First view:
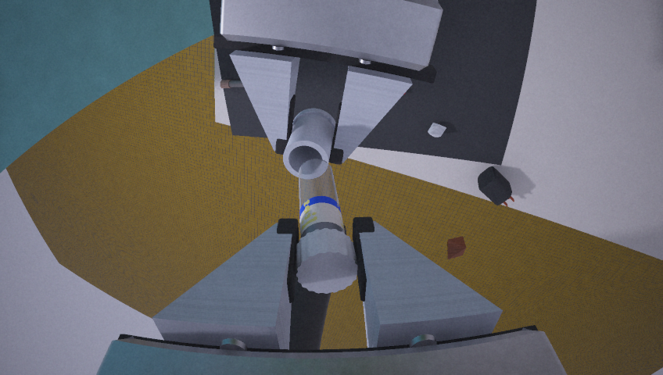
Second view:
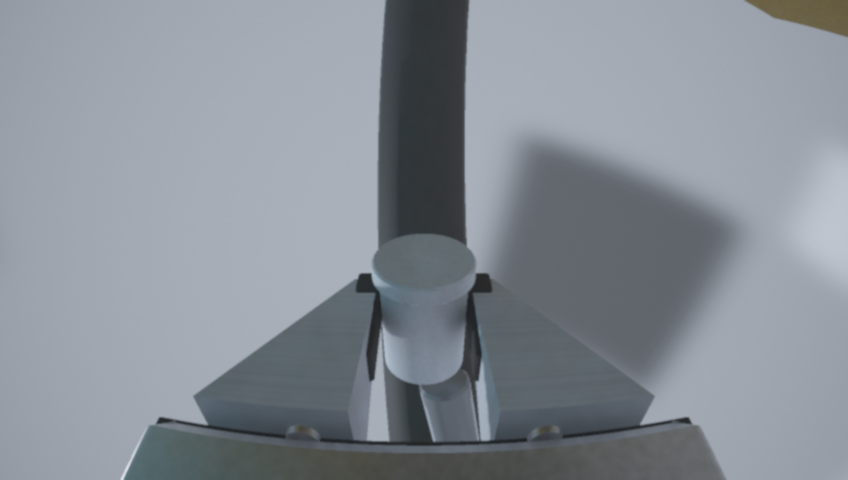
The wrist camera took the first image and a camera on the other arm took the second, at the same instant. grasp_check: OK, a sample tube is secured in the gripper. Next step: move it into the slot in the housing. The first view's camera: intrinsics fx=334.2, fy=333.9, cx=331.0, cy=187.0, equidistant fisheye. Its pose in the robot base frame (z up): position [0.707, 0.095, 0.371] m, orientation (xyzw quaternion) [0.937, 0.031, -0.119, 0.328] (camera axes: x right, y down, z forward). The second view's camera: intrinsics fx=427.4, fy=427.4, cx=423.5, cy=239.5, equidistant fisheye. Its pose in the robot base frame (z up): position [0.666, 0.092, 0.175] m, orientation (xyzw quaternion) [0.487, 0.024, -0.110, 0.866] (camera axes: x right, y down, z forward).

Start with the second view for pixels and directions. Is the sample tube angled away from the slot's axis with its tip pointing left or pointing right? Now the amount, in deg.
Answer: Left, 10°

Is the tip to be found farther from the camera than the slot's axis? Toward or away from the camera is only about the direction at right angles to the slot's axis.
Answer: No

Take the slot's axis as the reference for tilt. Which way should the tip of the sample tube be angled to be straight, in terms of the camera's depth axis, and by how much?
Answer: Toward the camera, 6°

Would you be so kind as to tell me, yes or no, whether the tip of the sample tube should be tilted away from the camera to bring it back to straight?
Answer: No
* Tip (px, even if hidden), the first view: (315, 172)
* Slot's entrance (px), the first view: (305, 160)
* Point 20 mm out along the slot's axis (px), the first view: (297, 188)
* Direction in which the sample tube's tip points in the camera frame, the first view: [-0.10, -0.54, 0.83]
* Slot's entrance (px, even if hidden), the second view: (424, 355)
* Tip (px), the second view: (443, 380)
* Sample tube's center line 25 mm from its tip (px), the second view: (455, 437)
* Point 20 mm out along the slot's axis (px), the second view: (424, 402)
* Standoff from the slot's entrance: 8.8 mm
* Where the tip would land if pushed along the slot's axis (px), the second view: (444, 358)
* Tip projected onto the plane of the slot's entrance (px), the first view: (318, 160)

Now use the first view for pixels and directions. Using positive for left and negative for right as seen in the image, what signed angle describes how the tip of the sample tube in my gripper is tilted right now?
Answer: 9°

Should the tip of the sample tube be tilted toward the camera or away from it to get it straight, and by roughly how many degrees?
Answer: Toward the camera, 7°
